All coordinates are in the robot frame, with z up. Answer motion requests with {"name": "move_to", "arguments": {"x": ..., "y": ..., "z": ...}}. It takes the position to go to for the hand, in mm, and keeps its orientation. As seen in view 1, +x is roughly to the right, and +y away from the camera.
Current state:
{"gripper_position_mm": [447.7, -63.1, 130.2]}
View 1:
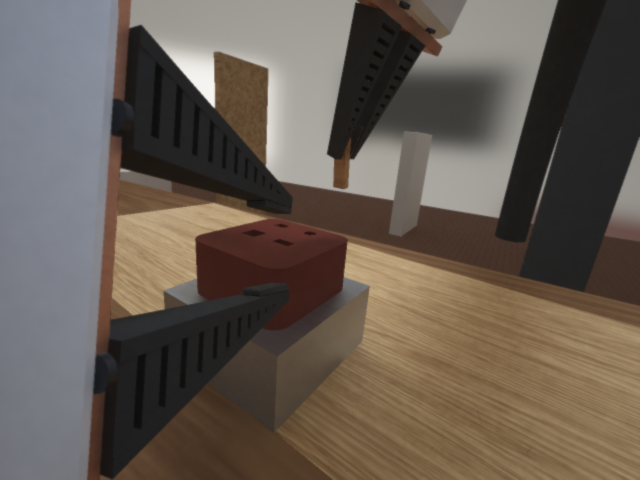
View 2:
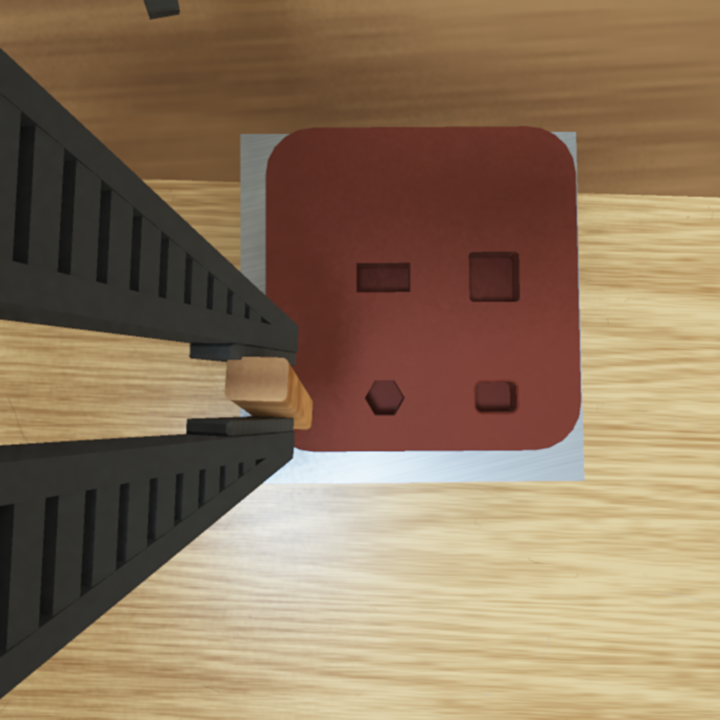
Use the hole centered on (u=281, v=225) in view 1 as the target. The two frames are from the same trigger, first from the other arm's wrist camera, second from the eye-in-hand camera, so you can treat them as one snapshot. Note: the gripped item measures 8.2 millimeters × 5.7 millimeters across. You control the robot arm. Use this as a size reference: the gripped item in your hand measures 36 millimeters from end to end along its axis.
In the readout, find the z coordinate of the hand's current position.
130.2
